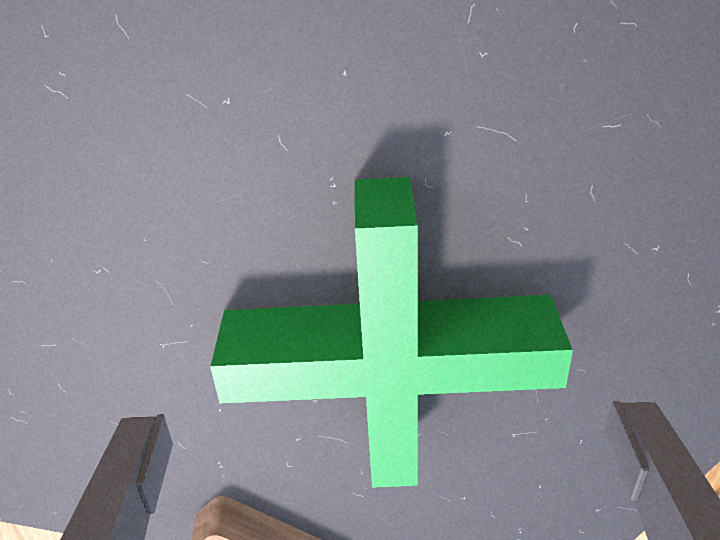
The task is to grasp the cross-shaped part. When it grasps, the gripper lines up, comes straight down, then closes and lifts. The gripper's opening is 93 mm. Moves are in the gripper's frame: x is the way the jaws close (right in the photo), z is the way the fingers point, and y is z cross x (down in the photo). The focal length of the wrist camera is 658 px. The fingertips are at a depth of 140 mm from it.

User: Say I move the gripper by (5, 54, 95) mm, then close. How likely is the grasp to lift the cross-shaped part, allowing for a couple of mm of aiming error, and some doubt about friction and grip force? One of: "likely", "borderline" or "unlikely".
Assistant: likely

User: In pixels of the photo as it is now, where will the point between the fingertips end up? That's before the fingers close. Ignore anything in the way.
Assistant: (390, 322)

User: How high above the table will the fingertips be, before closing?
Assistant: 28 mm
